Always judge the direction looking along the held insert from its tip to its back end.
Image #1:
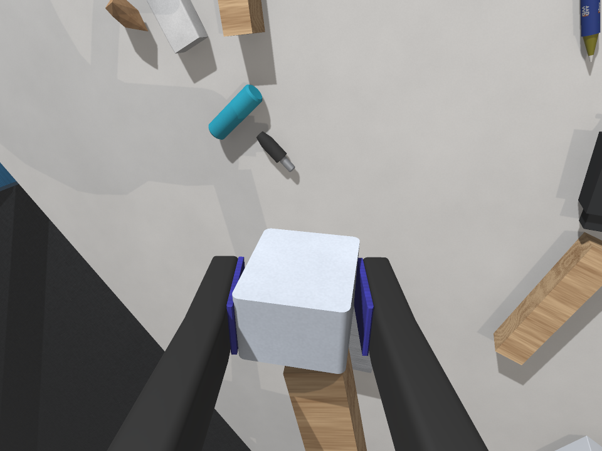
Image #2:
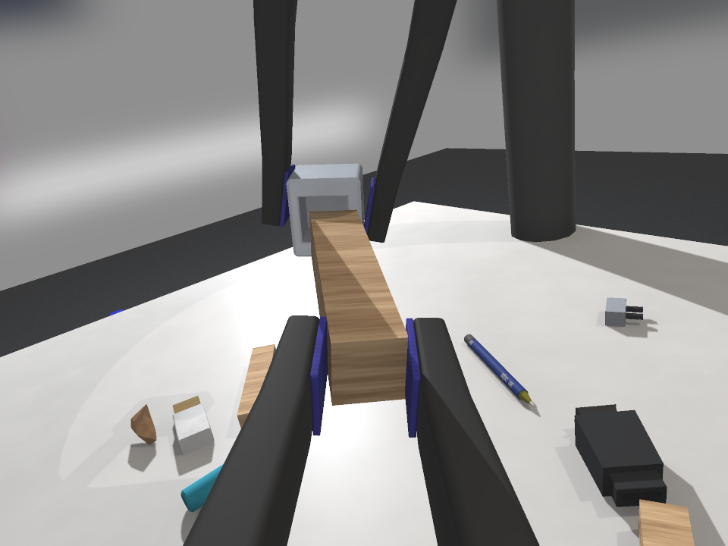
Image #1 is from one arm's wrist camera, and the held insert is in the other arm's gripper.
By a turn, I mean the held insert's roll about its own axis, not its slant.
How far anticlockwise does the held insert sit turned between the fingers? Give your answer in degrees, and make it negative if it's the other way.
0
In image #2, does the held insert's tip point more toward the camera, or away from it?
Away
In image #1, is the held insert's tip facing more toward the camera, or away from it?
Toward
